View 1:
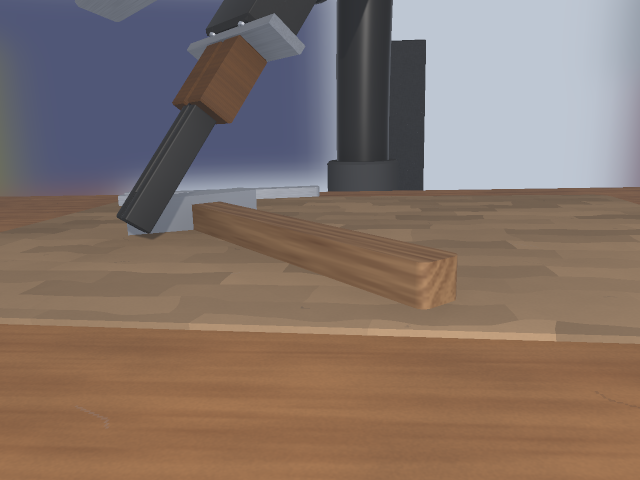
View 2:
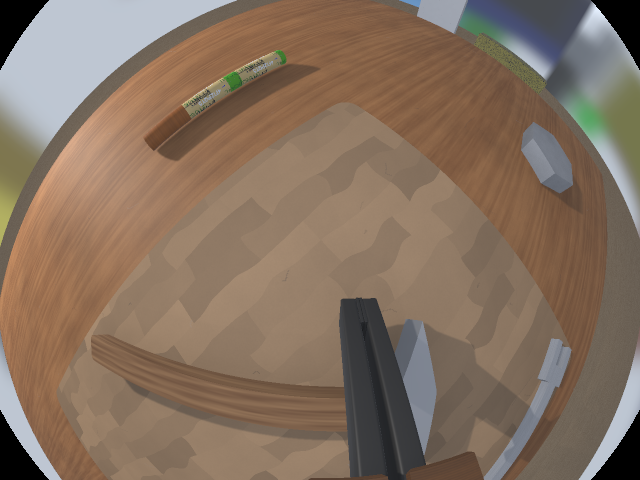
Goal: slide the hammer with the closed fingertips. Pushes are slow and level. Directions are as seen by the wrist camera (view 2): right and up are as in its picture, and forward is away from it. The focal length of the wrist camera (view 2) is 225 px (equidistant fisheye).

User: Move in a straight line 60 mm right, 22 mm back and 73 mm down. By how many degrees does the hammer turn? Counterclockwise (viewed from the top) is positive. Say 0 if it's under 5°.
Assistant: -76

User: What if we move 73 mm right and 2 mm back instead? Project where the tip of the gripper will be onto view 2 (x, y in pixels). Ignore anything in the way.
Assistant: (485, 299)
